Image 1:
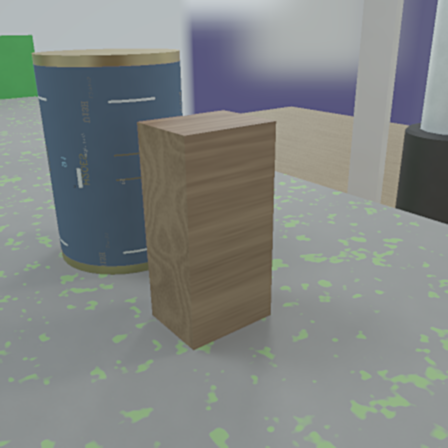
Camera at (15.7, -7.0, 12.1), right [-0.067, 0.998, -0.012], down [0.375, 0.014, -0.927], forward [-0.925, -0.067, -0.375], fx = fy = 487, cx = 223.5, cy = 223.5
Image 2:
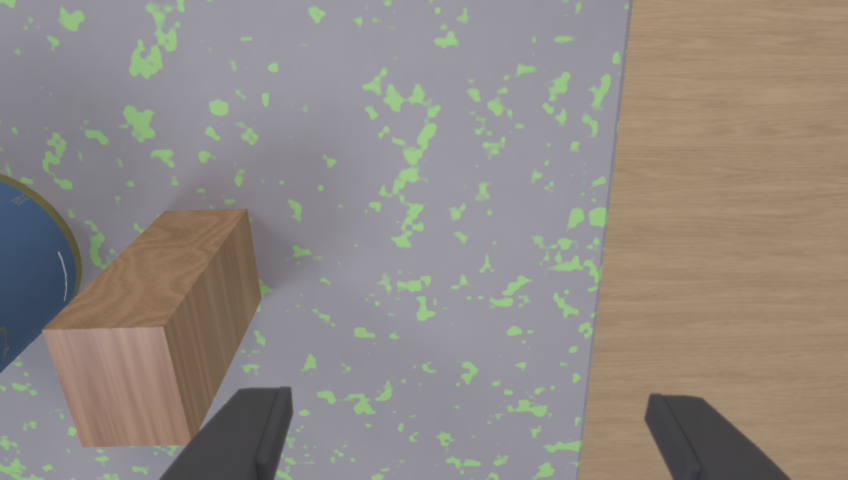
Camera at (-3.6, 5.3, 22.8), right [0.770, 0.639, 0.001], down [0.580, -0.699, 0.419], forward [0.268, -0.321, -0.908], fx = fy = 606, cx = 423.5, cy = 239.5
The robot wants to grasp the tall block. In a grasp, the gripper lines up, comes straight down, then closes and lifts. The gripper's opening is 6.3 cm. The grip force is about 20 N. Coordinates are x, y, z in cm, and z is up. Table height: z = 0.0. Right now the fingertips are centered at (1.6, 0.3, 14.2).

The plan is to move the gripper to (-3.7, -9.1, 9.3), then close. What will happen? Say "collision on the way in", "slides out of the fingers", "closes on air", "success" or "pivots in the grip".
closes on air

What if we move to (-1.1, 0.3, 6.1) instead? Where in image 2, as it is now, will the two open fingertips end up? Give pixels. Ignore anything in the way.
(271, 166) and (490, 171)

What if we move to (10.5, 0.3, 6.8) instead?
(562, 389) and (753, 393)

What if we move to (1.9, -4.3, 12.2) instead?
(206, 471) and (476, 476)

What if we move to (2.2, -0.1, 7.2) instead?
(351, 259) and (570, 263)

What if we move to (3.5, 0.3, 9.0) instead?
(390, 306) and (628, 311)
